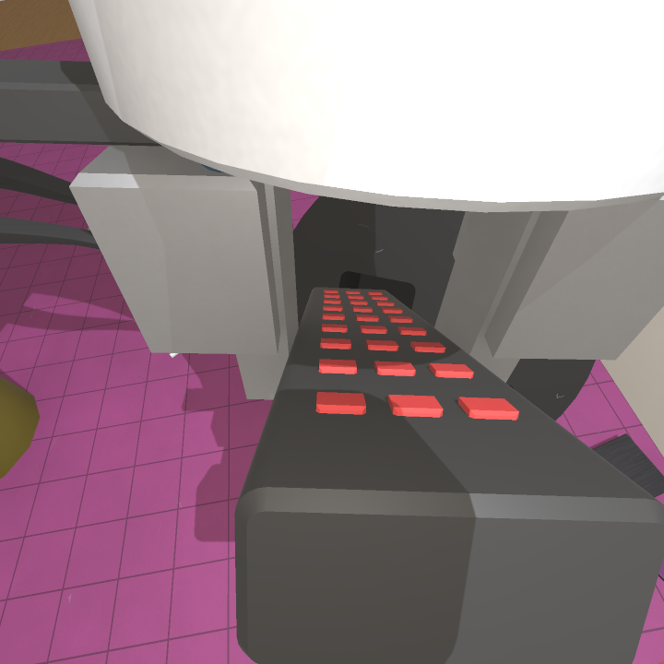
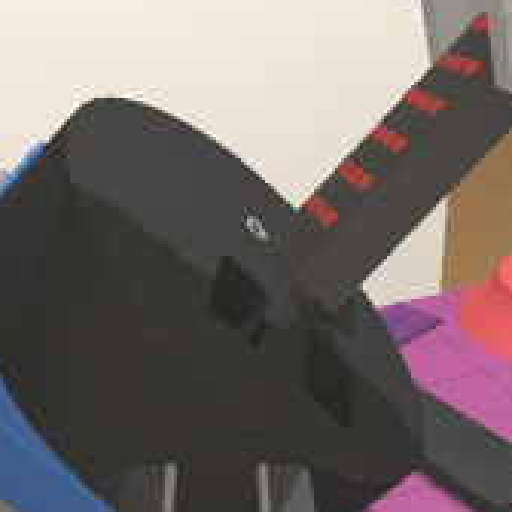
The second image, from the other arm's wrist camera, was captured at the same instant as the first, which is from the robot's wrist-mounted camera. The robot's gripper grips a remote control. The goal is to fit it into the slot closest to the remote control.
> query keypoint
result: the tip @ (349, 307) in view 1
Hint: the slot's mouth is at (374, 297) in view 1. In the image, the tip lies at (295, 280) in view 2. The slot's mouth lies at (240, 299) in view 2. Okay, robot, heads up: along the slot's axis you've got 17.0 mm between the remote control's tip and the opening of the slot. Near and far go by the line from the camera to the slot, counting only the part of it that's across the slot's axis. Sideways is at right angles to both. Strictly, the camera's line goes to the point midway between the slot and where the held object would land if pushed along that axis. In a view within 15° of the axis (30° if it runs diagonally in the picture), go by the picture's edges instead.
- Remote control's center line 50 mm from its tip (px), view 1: (359, 336)
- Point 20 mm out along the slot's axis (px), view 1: (365, 301)
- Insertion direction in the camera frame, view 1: [0.28, -0.16, 0.94]
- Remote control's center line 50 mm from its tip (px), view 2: (435, 132)
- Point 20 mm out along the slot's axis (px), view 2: (293, 251)
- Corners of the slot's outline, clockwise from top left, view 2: (223, 251), (270, 293), (260, 352), (207, 306)
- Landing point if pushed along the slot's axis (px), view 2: (249, 321)
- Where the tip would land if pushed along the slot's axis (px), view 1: (358, 303)
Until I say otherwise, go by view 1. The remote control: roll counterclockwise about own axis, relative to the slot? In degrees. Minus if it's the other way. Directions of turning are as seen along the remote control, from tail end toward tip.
+7
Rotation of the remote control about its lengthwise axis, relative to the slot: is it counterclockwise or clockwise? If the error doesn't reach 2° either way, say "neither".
Counterclockwise
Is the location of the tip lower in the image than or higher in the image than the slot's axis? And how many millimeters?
Lower, 2.8 mm
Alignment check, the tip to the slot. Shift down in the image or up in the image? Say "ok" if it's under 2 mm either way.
Up
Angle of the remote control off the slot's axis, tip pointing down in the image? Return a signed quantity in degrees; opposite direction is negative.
-3
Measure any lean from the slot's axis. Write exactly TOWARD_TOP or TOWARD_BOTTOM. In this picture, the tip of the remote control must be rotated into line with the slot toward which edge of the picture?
TOWARD_BOTTOM
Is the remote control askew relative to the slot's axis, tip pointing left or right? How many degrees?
Left, 17°
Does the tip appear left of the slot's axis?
Yes
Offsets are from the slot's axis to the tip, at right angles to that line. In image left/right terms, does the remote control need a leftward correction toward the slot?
No
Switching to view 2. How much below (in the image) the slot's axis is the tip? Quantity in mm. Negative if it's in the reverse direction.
+5.7
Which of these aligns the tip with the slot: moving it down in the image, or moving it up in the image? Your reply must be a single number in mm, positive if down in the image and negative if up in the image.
-5.7
